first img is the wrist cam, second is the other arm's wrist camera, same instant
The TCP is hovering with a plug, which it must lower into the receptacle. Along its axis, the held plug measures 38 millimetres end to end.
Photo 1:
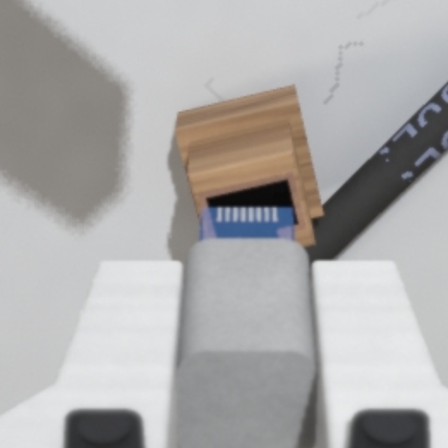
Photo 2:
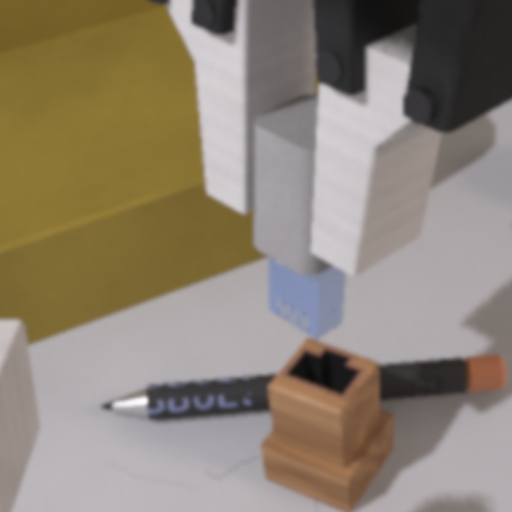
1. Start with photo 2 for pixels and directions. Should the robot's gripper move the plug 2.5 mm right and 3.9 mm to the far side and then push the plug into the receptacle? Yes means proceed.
No. Swing the plug's tail end 5.7° left and 4.3° to the near side, pivoting on its tip. Twist it 13.3° counterclockwise, as seen from its tail end. Then make that move, and guide it straight in.
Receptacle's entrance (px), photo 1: [252, 211]
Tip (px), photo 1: [247, 228]
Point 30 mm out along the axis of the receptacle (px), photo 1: [257, 299]
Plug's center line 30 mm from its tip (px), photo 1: [247, 363]
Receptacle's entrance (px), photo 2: [323, 372]
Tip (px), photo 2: [305, 317]
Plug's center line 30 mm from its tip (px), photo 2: [311, 167]
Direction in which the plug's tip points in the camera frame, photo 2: [-0.03, 0.77, 0.64]
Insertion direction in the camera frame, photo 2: [0.06, 0.71, 0.70]
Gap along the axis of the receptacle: 18.0 mm
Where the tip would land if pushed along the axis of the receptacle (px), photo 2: [311, 388]
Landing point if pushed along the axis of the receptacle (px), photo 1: [245, 181]

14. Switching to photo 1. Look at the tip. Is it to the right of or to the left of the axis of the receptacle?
Left

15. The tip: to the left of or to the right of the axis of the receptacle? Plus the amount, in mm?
Left, 0.8 mm

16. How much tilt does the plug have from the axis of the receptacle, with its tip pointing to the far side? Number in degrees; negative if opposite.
-7.1

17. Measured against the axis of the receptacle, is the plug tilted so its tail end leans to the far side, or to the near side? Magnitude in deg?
Far side, 7.1°
